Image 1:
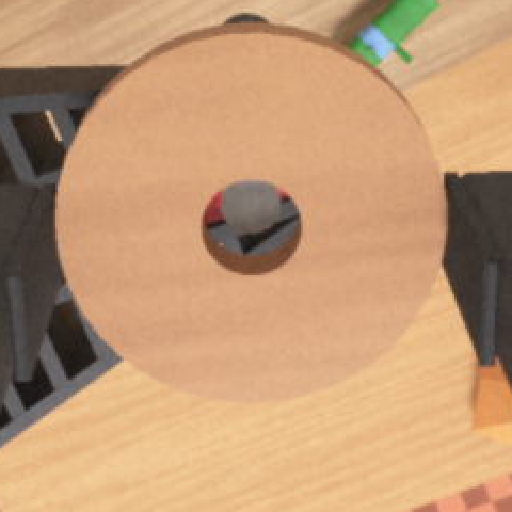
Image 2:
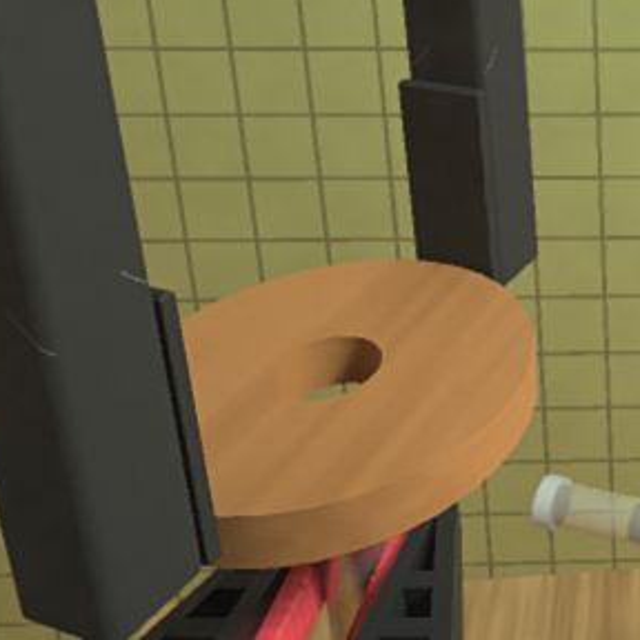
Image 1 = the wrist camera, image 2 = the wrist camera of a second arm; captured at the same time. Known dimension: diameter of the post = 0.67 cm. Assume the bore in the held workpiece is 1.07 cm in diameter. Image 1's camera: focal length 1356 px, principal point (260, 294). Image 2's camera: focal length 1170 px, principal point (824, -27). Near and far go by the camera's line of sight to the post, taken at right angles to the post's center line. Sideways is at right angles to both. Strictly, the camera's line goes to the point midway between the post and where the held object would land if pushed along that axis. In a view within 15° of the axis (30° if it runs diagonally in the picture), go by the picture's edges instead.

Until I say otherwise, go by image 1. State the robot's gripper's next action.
It's lined up and straight, so guide it straight on.
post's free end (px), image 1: (250, 205)
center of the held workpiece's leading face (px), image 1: (251, 210)
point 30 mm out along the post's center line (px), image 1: (254, 311)
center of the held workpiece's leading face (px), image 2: (334, 416)
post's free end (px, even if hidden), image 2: (335, 428)
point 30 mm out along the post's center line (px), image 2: (300, 170)
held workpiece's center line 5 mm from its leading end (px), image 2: (328, 375)
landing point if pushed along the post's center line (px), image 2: (335, 428)
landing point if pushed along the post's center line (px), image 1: (250, 205)
